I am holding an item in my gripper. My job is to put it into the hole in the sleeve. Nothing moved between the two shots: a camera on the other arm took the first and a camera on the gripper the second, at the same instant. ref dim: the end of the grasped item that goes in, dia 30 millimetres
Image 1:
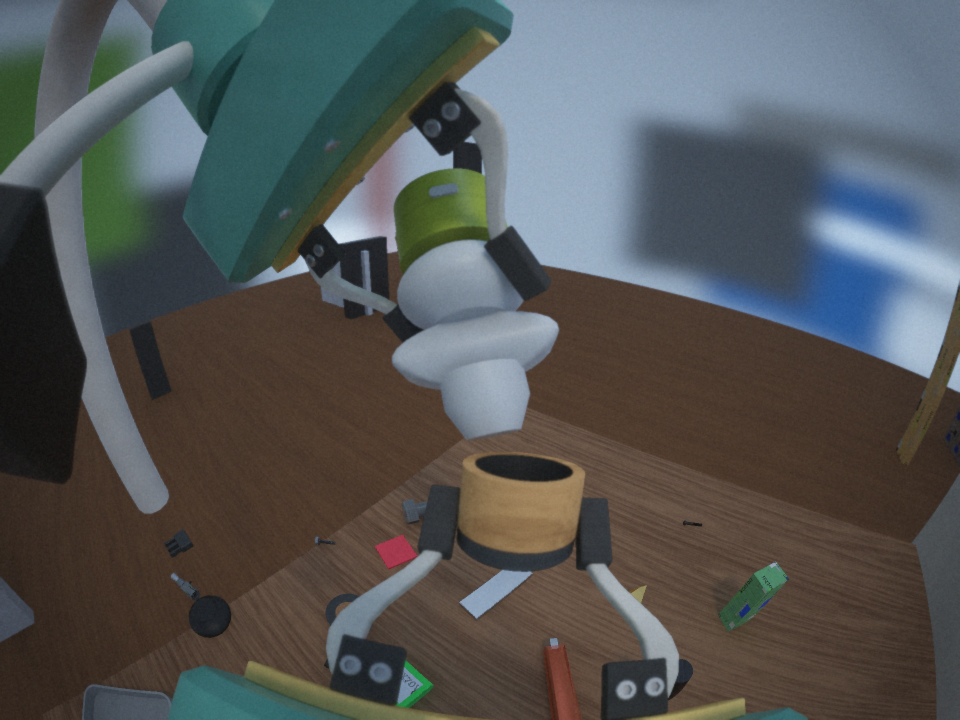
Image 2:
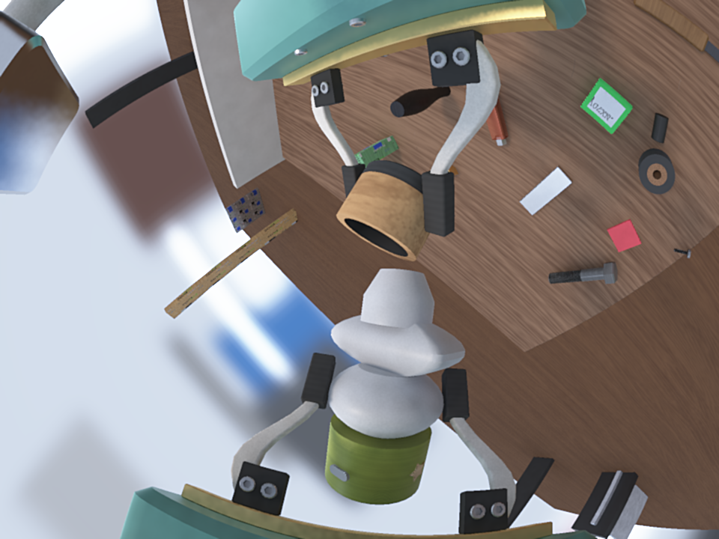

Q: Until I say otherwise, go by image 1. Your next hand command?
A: Tilt the item's tail end 18° right and 14° towards the camera, pivoting on its tip. Shift the item 10.7 mm right and 13.2 mm towards the camera. Then slide it straight in.
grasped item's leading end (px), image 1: (494, 435)
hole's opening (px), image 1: (524, 466)
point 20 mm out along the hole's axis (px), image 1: (530, 402)
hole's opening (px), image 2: (375, 238)
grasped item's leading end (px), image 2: (402, 272)
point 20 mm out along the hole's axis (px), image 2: (351, 279)
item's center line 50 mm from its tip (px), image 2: (387, 387)
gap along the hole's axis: 6.6 mm
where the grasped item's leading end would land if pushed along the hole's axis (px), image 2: (409, 258)
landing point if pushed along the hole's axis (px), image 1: (492, 453)
